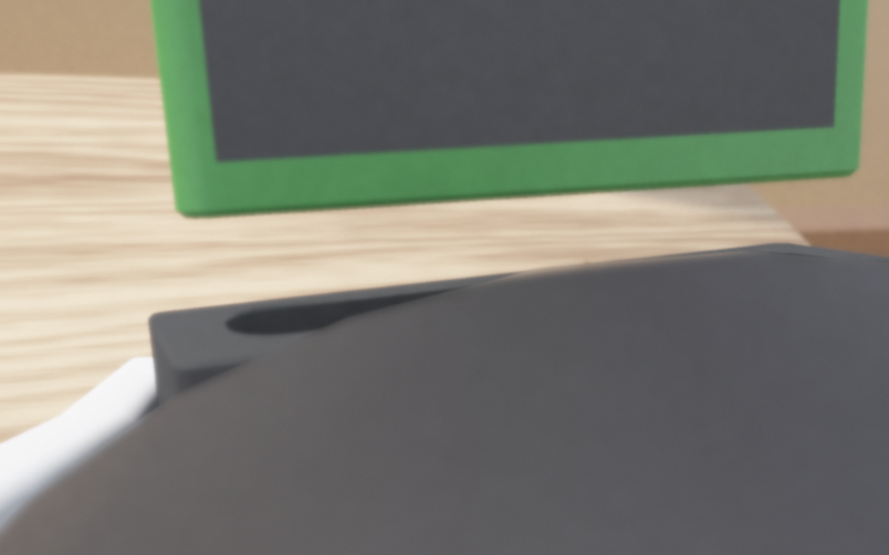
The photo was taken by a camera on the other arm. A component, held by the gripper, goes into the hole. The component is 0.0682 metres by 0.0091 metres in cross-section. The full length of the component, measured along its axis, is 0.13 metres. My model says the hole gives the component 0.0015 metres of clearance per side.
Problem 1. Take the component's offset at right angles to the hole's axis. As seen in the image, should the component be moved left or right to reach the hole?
Right
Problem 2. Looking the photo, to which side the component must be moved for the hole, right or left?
Right
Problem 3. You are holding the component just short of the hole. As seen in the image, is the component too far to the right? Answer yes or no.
No
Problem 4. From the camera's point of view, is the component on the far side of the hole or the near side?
The near side
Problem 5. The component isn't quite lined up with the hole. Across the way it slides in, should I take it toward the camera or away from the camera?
away
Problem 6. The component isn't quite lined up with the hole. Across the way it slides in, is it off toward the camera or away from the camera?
toward
